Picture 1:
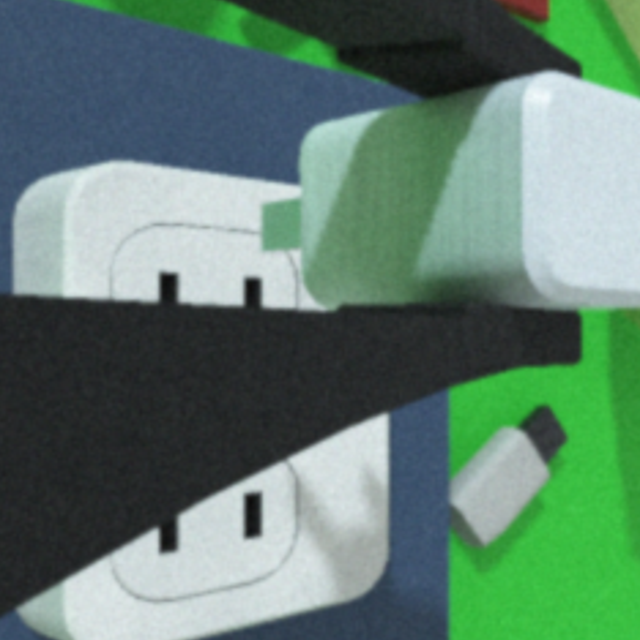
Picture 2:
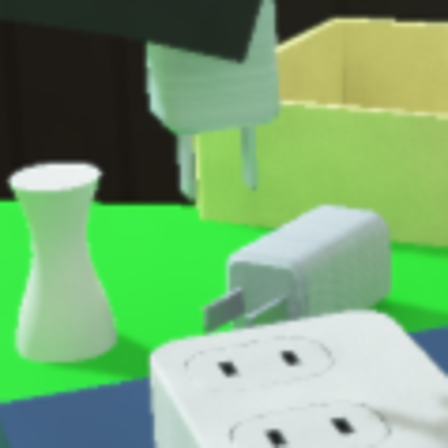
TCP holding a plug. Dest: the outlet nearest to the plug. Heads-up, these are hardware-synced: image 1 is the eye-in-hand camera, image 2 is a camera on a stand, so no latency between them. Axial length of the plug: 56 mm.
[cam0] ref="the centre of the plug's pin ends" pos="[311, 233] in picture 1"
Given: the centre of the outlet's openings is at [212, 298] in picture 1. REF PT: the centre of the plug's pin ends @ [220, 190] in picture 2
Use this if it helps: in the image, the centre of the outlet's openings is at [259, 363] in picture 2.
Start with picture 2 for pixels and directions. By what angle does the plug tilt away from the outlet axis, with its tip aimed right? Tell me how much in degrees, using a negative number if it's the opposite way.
0
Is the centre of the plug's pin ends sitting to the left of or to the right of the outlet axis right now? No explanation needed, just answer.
left
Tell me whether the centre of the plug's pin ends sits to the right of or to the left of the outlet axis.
left
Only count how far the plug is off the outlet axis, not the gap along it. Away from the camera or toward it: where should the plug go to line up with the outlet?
Toward it
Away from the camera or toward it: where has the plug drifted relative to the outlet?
Away from it
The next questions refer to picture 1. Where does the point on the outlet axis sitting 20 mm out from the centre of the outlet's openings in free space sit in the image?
[282, 295]
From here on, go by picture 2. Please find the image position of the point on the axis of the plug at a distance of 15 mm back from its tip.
[215, 118]
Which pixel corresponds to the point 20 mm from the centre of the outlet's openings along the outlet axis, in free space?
[253, 267]
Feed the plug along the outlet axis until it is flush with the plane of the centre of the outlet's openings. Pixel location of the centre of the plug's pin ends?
[230, 352]
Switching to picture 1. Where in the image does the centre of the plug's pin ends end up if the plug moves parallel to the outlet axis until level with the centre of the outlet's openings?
[185, 247]
